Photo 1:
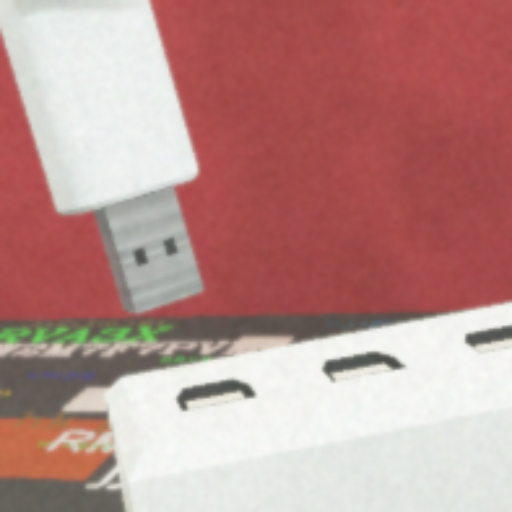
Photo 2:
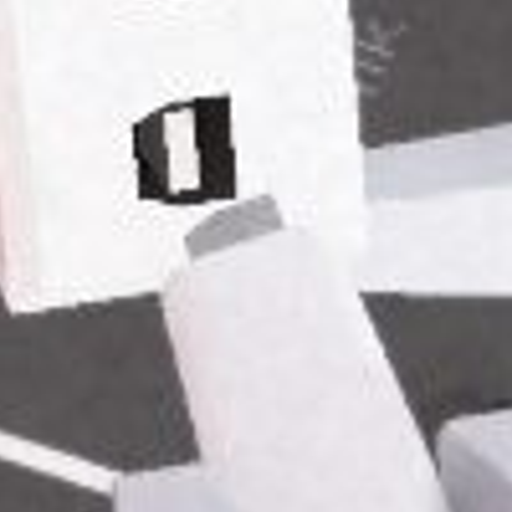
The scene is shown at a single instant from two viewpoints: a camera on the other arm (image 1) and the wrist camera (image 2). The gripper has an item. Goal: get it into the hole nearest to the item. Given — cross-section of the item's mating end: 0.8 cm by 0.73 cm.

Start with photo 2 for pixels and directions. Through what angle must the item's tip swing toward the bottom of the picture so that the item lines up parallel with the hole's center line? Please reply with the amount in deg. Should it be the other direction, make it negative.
7

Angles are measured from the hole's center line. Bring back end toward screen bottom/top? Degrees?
Toward screen top, 7°

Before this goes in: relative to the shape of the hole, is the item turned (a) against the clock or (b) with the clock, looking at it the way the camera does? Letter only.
a

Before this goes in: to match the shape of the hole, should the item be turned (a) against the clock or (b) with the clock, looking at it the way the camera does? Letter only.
b

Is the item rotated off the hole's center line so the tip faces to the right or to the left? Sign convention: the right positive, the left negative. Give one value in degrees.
6

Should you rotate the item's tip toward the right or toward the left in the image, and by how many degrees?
Toward the left, 6°

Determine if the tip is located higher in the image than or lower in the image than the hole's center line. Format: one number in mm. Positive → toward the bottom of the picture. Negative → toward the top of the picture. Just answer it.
4.3
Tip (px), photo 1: (159, 301)
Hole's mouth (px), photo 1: (213, 393)
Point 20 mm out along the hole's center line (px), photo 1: (186, 222)
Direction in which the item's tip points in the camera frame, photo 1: [0.29, 0.95, 0.14]
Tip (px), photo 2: (240, 252)
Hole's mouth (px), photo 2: (184, 153)
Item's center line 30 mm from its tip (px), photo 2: (314, 463)
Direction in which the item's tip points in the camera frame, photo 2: [-0.01, -0.33, 0.94]
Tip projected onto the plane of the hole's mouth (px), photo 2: (199, 205)
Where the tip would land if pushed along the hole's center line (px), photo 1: (176, 402)
